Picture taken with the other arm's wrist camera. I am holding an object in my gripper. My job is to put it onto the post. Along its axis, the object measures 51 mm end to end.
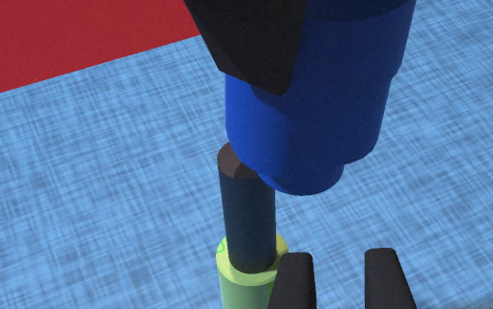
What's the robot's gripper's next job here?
Tilt the object's rear end 3.8° left, pivoting on its leading end. Move the object 11.8 mm left and 5.3 mm away from the camera. Then guide it straight on.
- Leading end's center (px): [299, 161]
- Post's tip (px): [245, 158]
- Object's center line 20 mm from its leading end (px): [306, 94]
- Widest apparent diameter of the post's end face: 57 px
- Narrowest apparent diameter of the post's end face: 42 px
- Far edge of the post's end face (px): [245, 137]
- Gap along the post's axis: 4.5 mm
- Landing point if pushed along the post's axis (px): [299, 174]
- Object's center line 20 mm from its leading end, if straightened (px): [300, 94]
